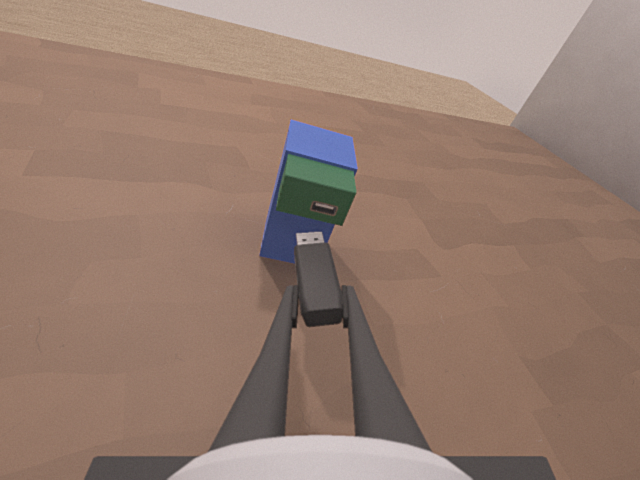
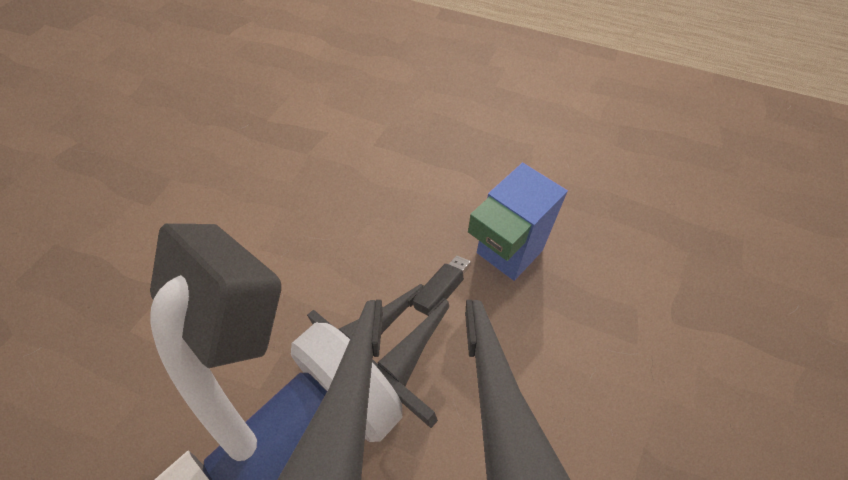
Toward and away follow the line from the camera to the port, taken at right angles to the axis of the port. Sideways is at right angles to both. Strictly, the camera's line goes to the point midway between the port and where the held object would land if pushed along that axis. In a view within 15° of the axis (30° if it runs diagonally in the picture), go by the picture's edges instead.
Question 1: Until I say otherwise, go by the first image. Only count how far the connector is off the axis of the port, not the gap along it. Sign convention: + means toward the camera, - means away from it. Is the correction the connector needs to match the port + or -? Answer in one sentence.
The correction is -.
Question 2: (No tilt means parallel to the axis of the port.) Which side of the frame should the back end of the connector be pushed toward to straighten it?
Left
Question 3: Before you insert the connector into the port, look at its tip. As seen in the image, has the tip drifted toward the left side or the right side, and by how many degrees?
The left side, 7 degrees
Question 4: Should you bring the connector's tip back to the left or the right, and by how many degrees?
The right, 7°
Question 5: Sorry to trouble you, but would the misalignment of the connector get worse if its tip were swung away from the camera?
Yes
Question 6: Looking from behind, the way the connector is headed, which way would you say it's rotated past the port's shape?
Counterclockwise.
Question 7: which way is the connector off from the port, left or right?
left
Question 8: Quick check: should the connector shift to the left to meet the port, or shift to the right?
It should shift to the right.
